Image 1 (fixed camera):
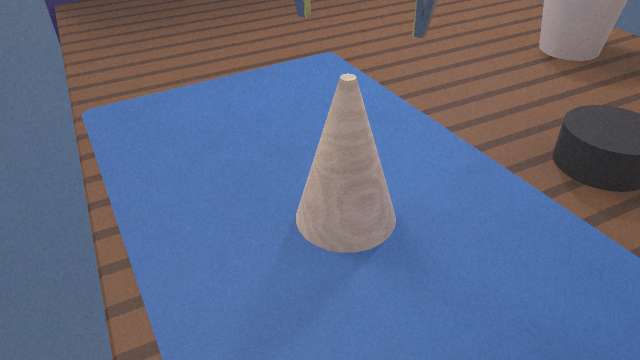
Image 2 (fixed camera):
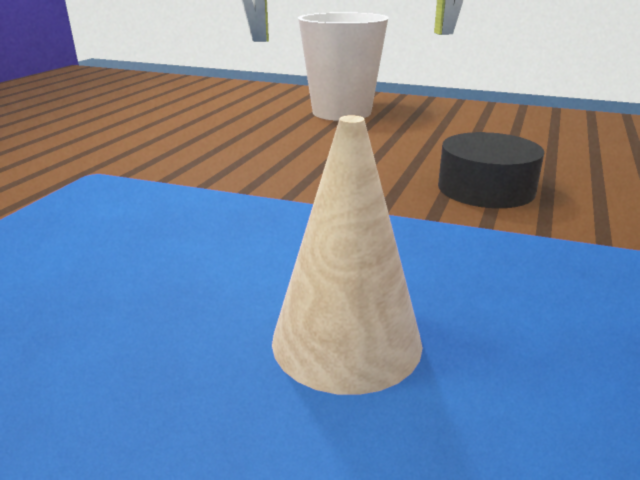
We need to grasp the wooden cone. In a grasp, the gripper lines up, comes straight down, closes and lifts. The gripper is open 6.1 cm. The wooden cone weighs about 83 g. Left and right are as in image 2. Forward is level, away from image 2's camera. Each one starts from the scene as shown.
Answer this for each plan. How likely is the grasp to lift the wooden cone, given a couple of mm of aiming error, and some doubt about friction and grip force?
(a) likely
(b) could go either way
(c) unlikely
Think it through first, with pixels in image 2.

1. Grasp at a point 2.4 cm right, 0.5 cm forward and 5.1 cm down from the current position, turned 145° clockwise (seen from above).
Open fingertips: (362, 189) and (450, 149)
Their height above the table: 7.8 cm
Way in: a finger hits the wooden cone at (357, 160).
Answer: c

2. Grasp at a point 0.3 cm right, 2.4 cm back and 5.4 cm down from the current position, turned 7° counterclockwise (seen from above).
Open fingertips: (280, 217) and (437, 192)
Their height above the table: 7.5 cm
Way in: clear.
Between the pads: nothing. They close 0.2 cm to the side of it.
Answer: c
